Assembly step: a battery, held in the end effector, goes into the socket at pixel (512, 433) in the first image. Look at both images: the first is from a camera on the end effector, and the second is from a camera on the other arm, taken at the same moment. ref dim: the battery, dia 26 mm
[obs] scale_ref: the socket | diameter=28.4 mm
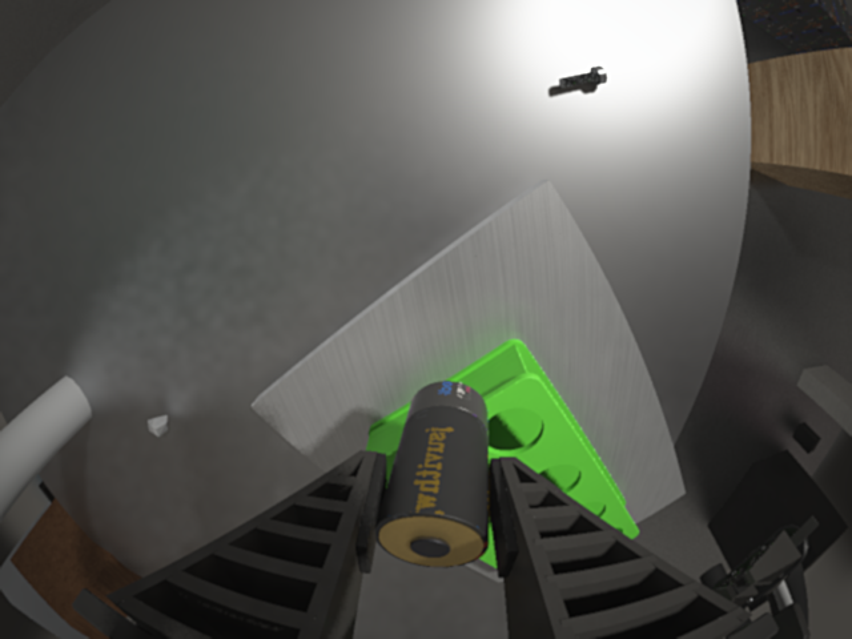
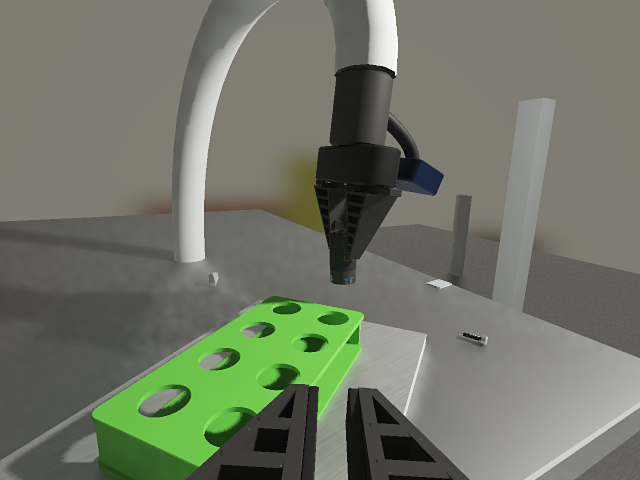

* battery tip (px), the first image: (448, 412)
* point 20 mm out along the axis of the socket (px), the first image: (520, 466)
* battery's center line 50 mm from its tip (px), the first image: (430, 545)
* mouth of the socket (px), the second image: (332, 317)
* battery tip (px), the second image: (343, 281)
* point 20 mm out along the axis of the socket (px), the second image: (333, 296)
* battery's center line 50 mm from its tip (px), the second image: (342, 231)
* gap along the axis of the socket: 20.1 mm
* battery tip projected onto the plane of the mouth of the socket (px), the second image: (342, 300)
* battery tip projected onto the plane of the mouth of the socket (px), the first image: (447, 379)
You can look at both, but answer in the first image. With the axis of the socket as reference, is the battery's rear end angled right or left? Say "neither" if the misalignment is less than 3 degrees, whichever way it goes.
left
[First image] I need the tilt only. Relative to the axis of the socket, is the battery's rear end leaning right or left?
left
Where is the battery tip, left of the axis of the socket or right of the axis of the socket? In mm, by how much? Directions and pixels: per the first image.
left, 22.6 mm
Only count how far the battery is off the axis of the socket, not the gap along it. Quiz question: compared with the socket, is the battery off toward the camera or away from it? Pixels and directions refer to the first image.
Toward it
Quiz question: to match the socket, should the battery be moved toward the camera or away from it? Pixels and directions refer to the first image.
Away from it
